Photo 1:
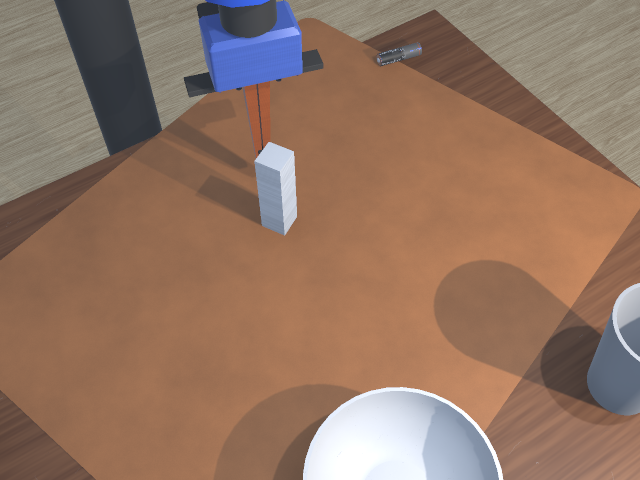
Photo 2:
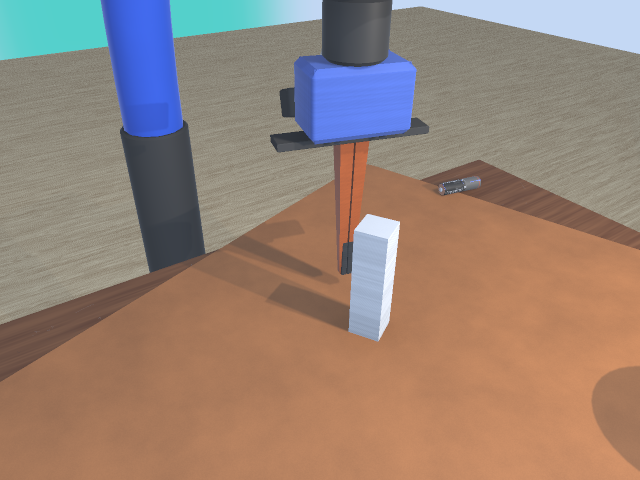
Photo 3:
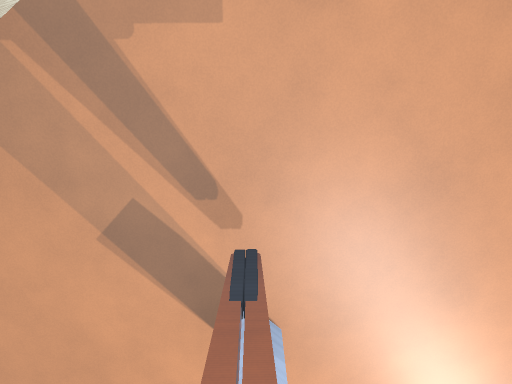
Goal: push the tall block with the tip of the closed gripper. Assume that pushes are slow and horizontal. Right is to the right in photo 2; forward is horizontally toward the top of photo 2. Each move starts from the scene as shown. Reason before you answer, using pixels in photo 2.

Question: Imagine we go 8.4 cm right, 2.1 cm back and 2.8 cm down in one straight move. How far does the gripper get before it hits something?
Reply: Path of the gripper's tip: (345, 271) to (443, 314)
Height above the table: 1.5 cm to -1.3 cm
After 4.9 cm, a finger hits the table at (401, 291).
Answer: About 4.9 cm

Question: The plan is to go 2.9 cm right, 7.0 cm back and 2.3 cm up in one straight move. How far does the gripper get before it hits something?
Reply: Path of the gripper's tip: (345, 271) to (390, 305)
Height above the table: 1.5 cm to 3.8 cm
After 3.4 cm, a finger hits the tall block at (367, 214).
Answer: About 3.4 cm

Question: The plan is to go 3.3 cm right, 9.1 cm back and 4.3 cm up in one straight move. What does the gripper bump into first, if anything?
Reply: Path of the gripper's tip: (345, 271) to (402, 302)
Height above the table: 1.5 cm to 5.8 cm
After 3.6 cm, a finger hits the tall block at (367, 214).
Answer: The tall block
